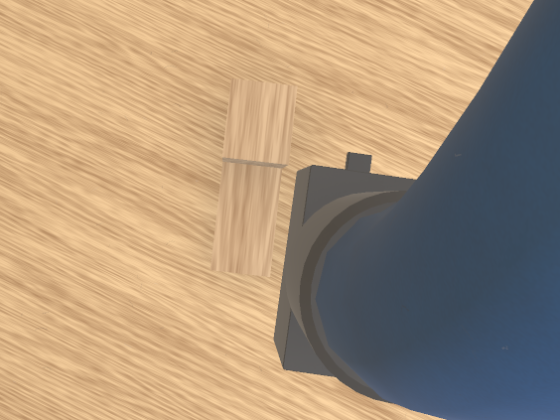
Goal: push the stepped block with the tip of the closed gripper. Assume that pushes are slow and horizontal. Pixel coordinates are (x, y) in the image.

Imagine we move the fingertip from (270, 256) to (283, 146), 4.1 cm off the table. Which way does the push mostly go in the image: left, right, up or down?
up

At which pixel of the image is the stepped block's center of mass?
(254, 150)

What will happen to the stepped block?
It slides, and turns counterclockwise by about 15° (seen from above).
